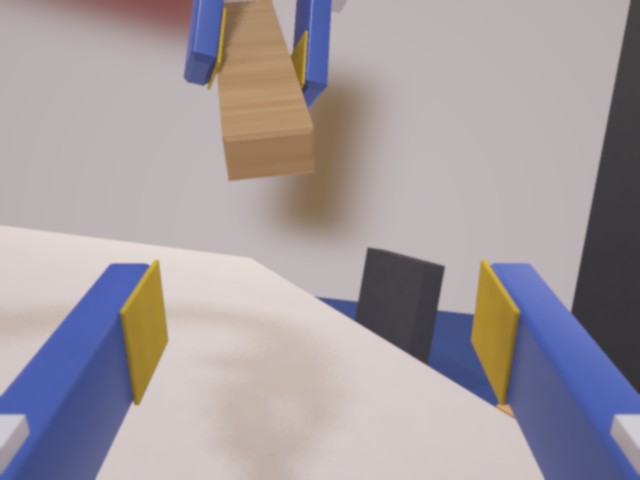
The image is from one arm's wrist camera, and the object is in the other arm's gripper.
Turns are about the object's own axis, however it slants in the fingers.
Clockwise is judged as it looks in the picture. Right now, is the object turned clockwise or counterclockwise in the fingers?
counterclockwise
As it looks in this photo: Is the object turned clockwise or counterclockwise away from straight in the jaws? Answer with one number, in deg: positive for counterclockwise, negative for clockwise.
+20
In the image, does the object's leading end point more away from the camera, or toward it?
toward
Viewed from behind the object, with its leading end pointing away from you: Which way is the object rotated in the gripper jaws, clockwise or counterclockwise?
clockwise
